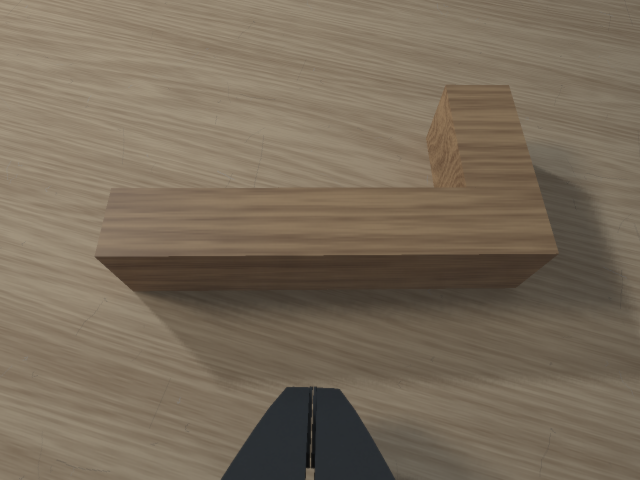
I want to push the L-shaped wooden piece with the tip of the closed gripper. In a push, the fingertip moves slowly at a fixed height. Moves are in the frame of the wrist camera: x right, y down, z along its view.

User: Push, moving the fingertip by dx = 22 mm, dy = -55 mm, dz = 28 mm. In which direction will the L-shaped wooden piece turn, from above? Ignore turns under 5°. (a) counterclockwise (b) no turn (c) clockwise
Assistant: b
